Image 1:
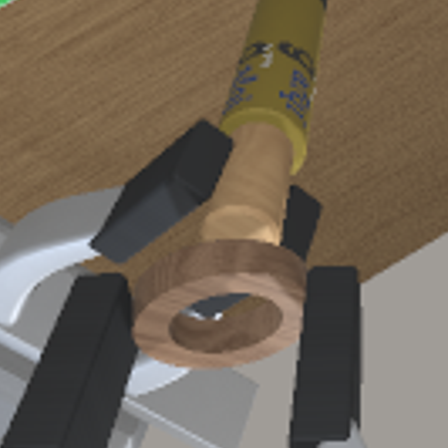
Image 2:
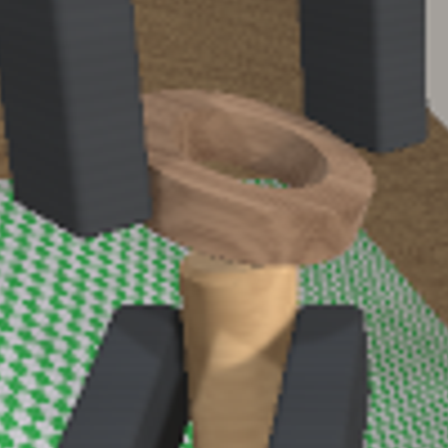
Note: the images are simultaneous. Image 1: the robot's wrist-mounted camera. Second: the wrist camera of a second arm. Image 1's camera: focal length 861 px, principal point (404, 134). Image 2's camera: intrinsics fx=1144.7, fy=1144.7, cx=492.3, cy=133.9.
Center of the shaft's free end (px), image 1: (239, 240)
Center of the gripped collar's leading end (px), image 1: (223, 289)
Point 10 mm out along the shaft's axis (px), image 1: (231, 277)
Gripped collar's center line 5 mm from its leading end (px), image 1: (225, 313)
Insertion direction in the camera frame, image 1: [-0.02, -0.54, 0.84]
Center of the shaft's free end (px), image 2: (237, 253)
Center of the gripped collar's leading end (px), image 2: (234, 199)
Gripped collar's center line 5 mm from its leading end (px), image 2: (245, 163)
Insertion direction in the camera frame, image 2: [0.00, 0.96, 0.29]
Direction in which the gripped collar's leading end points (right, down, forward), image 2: [-0.34, 0.88, 0.32]
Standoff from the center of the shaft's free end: 9 mm
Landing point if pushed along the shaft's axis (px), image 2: (239, 267)
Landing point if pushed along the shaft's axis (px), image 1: (230, 256)
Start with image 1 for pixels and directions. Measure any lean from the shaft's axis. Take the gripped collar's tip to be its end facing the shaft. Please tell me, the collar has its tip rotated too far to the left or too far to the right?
Too far to the left.
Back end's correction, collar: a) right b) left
b
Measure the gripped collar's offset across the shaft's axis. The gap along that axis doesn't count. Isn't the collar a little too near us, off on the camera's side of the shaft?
No
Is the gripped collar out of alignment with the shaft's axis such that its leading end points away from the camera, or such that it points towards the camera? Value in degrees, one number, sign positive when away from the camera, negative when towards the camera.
-12
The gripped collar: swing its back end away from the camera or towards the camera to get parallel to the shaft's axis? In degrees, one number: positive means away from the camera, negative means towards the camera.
-12
